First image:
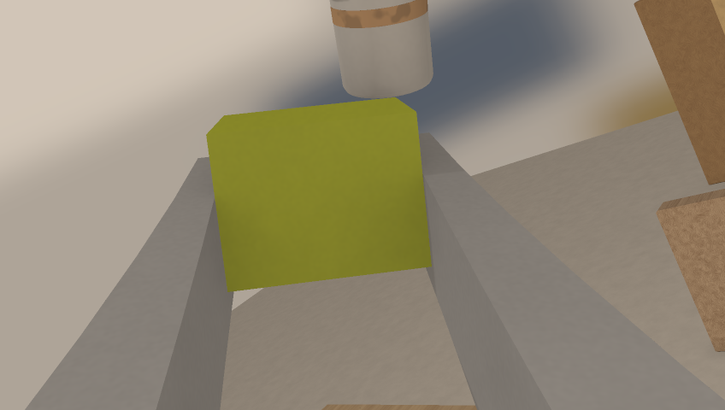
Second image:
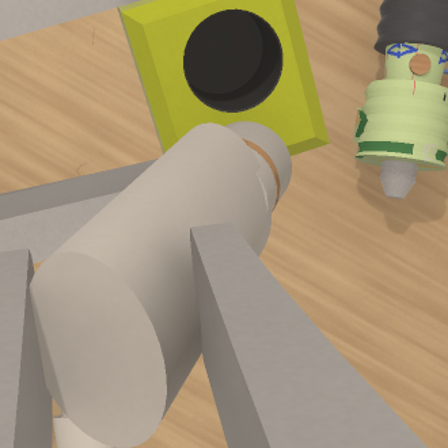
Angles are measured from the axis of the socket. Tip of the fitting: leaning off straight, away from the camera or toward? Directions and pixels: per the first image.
Away
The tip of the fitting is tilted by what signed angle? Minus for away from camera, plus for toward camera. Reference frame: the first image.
-22°
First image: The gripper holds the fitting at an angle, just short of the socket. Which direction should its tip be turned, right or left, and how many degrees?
Left, 3 degrees
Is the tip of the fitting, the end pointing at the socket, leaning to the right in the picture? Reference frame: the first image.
Yes
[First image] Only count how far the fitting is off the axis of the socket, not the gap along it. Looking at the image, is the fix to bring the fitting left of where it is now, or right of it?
The fix is to bring it left.
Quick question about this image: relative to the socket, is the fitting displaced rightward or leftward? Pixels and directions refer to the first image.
It's displaced rightward.
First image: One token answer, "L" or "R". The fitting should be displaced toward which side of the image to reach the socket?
L
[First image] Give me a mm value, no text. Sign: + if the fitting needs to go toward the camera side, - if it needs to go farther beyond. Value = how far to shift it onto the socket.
-1.7
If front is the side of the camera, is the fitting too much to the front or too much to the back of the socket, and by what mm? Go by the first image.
Too much to the front, 1.7 mm.
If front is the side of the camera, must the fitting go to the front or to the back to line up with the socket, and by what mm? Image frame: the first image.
To the back, 1.7 mm.
